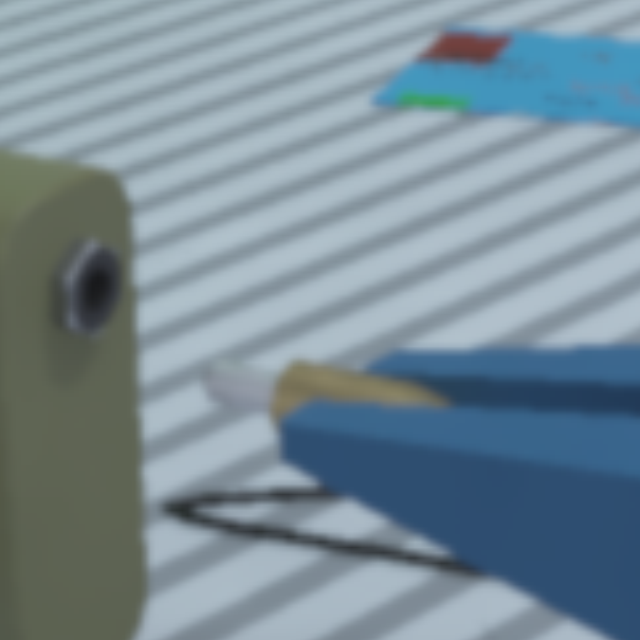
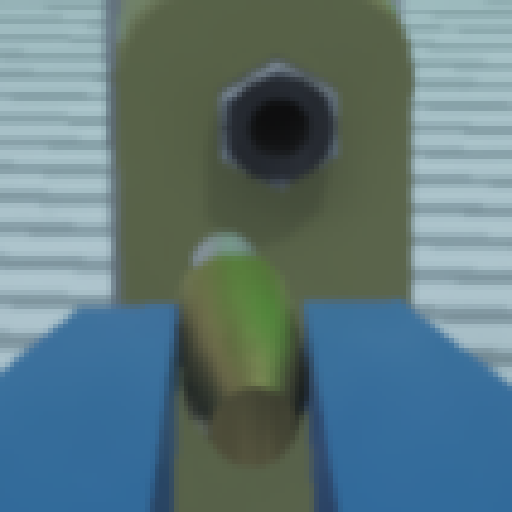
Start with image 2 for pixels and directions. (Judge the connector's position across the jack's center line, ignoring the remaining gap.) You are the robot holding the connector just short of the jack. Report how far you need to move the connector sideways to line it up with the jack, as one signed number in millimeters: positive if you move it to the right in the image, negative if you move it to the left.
+7 mm
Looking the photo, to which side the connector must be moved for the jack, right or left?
Right
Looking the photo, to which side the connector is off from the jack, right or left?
Left
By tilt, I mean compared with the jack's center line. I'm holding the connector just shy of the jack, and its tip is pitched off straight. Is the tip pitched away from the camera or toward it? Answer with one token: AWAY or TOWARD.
TOWARD
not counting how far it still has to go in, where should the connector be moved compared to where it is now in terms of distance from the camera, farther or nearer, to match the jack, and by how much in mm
nearer, 5 mm
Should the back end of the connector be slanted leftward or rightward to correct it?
It should be slanted leftward.
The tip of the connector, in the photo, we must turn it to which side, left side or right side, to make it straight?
right
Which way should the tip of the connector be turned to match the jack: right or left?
Right
